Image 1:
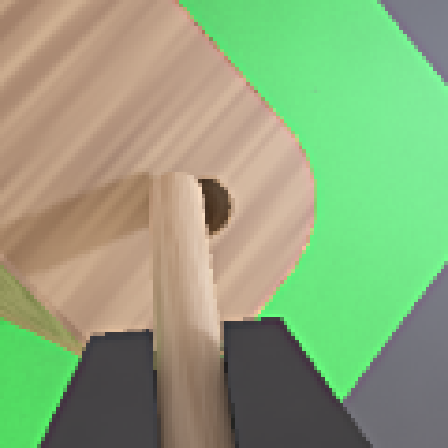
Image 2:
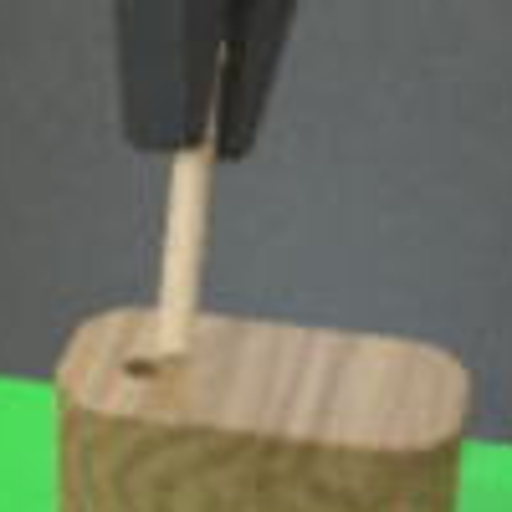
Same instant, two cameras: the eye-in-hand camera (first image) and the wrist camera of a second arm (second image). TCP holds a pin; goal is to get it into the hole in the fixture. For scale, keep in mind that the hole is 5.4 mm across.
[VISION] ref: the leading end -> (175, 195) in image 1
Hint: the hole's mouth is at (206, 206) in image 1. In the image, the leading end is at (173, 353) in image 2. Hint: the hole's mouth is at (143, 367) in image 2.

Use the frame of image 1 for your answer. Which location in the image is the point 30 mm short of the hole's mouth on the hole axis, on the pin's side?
(385, 234)
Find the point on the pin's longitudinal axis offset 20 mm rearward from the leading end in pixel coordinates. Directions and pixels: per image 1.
(185, 310)
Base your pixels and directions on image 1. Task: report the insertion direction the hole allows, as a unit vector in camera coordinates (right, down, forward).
[-0.45, 0.06, 0.89]
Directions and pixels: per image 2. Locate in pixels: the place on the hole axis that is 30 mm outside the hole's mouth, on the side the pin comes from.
(146, 173)
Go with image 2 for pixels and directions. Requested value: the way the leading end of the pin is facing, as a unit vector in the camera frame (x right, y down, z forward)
[-0.11, 0.99, -0.07]
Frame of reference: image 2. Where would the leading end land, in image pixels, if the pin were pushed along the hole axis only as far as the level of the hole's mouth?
(172, 364)
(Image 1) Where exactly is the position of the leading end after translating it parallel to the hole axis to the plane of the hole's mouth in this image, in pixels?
(168, 194)
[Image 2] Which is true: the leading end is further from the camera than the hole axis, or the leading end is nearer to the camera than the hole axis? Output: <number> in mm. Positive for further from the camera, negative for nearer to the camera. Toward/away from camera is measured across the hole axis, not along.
1.2
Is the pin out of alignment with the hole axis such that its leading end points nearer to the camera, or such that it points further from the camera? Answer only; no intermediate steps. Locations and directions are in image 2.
Nearer
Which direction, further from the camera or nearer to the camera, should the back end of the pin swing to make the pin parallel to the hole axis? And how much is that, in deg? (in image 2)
31° nearer
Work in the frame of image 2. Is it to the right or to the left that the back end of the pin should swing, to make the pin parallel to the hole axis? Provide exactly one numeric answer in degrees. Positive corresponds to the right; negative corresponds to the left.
-5
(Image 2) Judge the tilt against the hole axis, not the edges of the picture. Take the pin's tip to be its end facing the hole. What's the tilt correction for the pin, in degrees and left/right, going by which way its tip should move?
5° right
